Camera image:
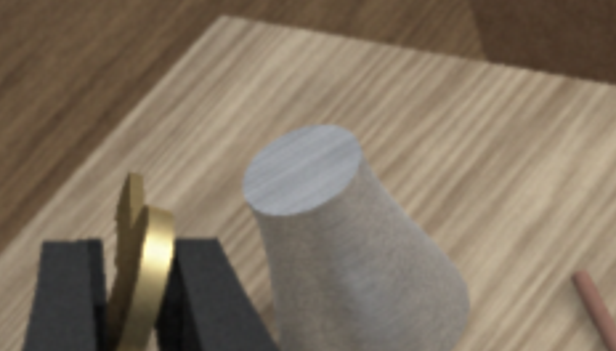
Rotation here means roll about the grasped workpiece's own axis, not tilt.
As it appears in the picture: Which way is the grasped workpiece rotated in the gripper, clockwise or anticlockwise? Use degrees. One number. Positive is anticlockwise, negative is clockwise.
-17
